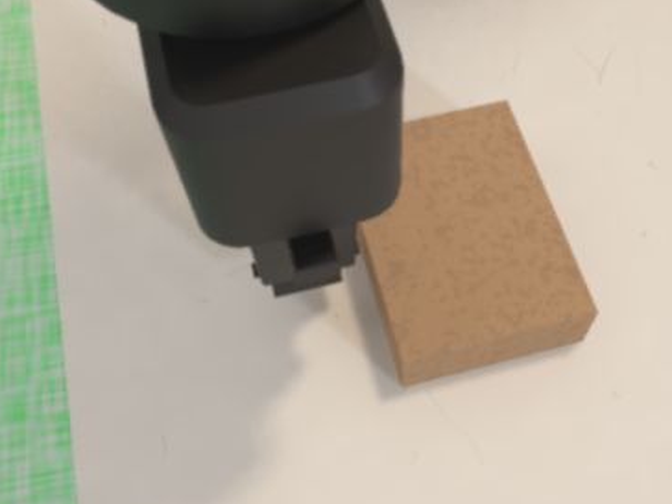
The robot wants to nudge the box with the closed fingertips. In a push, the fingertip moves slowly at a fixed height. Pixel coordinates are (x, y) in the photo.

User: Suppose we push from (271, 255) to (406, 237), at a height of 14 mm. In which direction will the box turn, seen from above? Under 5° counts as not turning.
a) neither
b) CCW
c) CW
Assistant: a
